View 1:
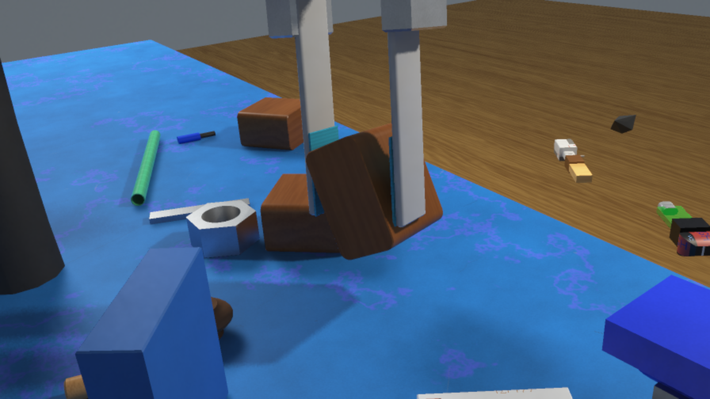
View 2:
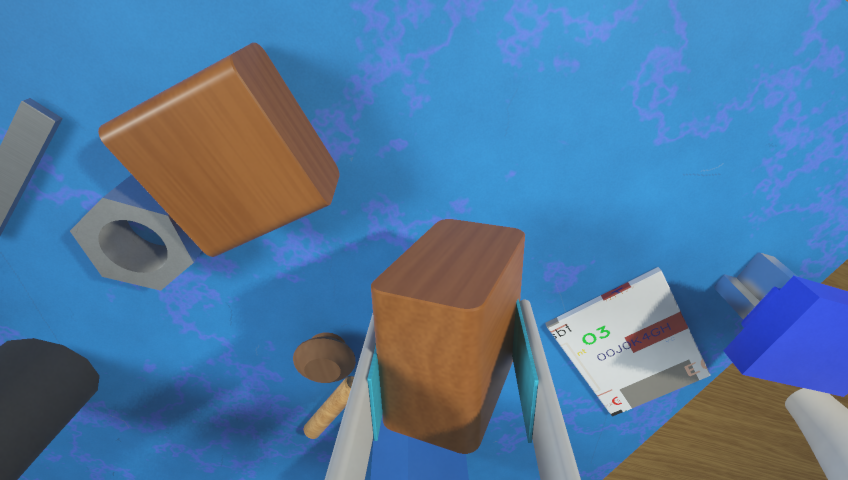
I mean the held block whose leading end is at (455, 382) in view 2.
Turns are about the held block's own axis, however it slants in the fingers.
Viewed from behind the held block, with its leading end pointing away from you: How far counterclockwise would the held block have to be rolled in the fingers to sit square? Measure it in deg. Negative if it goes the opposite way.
21
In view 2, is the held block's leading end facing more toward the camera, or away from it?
away
